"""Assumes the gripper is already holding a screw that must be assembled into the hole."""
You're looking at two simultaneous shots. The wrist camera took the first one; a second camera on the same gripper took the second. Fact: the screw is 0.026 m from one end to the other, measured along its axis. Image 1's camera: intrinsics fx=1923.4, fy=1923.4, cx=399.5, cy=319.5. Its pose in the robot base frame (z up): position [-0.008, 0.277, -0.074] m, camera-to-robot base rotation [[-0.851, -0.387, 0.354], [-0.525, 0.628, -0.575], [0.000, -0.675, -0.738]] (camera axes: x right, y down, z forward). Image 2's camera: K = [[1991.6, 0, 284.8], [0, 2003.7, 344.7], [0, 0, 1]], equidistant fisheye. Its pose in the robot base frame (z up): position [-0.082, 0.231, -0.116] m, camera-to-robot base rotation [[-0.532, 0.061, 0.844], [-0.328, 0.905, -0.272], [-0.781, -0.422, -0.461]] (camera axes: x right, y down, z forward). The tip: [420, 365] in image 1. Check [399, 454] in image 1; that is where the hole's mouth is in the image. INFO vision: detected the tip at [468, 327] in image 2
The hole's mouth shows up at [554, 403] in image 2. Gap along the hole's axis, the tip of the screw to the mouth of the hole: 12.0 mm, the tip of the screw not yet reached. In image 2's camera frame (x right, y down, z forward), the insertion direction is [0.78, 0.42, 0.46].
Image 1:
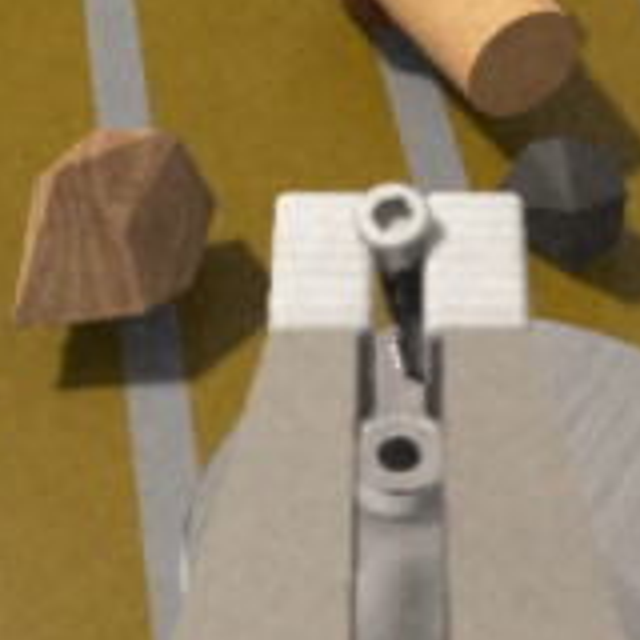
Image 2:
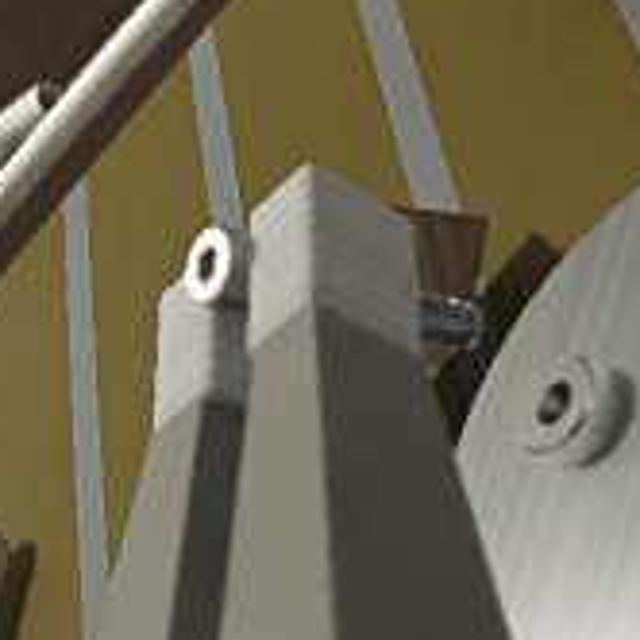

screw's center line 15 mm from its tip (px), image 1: [405, 283]
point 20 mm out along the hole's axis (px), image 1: [398, 308]
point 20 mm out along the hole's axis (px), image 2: [379, 302]
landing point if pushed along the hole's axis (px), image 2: [569, 386]
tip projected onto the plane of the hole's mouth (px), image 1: [419, 449]
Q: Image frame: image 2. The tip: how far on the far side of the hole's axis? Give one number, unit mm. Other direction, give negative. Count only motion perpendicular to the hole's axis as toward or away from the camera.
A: -0.8
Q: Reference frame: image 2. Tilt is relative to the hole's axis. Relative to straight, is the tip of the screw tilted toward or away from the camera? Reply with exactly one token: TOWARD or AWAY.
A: AWAY
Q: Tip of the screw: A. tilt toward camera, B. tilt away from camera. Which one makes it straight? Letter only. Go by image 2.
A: A
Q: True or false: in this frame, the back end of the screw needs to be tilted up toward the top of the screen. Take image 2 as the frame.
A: True
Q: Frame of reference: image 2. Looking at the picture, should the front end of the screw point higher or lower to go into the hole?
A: lower
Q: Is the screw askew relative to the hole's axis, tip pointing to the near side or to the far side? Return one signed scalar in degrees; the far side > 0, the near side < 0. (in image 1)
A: 14
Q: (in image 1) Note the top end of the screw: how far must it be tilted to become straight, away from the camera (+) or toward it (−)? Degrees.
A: 14°
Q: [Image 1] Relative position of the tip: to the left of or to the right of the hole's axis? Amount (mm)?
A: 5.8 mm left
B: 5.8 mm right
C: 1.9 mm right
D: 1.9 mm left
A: C
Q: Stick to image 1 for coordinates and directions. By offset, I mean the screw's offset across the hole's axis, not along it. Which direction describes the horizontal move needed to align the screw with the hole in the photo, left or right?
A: Left
